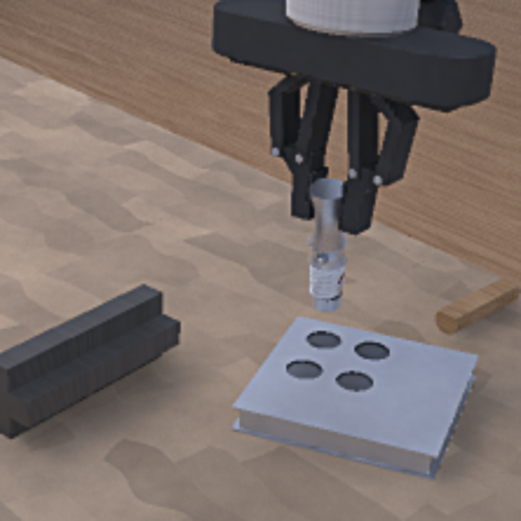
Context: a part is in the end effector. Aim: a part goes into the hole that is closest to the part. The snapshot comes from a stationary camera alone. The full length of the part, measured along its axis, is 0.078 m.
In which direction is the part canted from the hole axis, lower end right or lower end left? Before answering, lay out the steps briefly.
Lower end at (327, 303)
50 mm back along its center line: (327, 231)
If it were straight, that would be at (333, 223)
The difference has a component of 5.0 px left
At about 1.83 px/mm, that's 5.0 / 1.83 = 2.7 mm
Its tail end leans asin(2.7 / 50) = 3° that way, so its lower end points right
Answer: Right

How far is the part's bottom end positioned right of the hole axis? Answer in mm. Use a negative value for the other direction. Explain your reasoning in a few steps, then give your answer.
Lower end at (327, 303), hole at (323, 340)
Gap along the axis ≈ 20.7 mm
Pushed straight in, it lands at (324, 334)
Its miss has a component of 0.2 px right
Scale that way ≈ 1.75 px/mm
Offset = 0.2 / 1.75 = 0.1 mm
Answer: 0.1

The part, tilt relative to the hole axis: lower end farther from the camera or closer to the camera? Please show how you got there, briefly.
If it were straight, the part would be seen about 62° from end-on
It's seen about 51° from end-on
Its tail end leans 62 - 51 = 11° closer to the camera, so its lower end points farther from the camera
Answer: Farther

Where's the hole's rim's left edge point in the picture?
(307, 338)

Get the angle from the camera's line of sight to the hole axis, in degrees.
60°

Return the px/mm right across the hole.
1.8

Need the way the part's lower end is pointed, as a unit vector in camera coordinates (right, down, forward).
[0.01, 0.80, 0.60]
